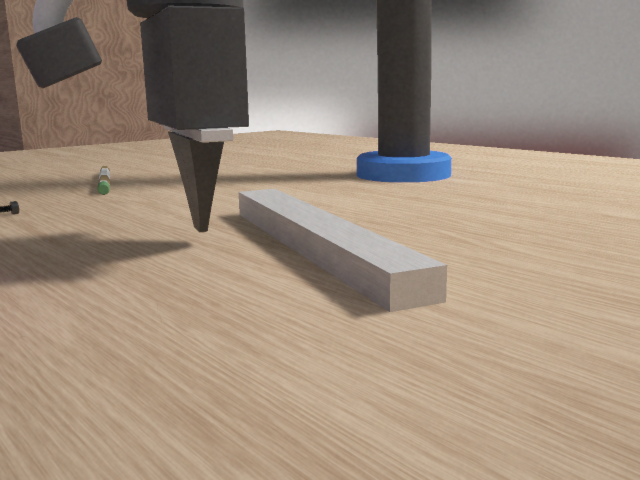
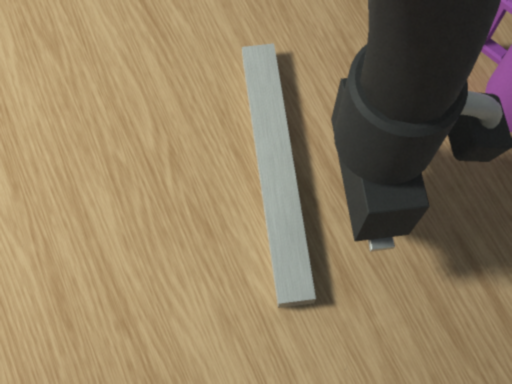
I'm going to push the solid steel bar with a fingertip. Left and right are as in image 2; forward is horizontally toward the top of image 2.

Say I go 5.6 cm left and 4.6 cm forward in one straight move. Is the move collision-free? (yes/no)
no
